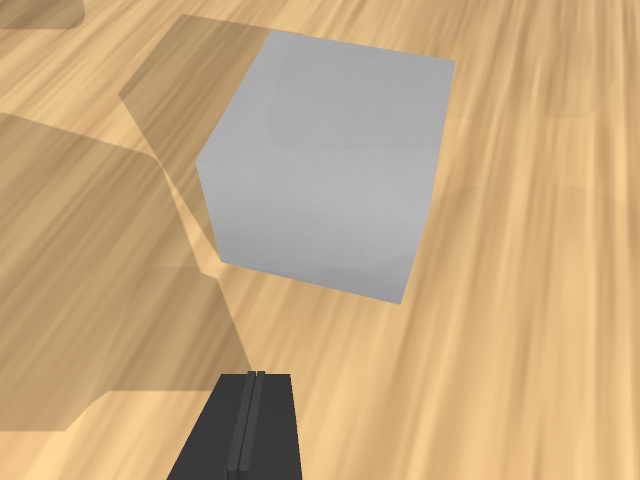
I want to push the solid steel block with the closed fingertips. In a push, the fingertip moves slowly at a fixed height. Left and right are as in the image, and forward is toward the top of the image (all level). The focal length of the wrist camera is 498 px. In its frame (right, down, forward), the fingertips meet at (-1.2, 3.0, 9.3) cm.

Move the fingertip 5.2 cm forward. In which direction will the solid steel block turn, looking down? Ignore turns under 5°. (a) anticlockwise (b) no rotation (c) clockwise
c

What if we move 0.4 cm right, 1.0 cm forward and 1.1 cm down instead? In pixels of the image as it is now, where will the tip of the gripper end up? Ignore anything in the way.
(284, 367)
